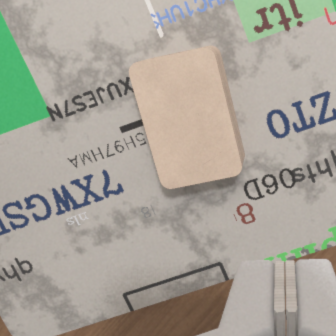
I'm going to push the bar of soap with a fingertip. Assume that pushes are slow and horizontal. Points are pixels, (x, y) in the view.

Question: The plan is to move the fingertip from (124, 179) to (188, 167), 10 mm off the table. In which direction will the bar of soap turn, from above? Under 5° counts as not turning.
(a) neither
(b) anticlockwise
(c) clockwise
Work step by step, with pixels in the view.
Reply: In the view, it goes mostly right.
The center of mass is at (190, 116).
The push's line passes below the center of mass.
Pushing right, below the center of mass, turns it counterclockwise.
Answer: b
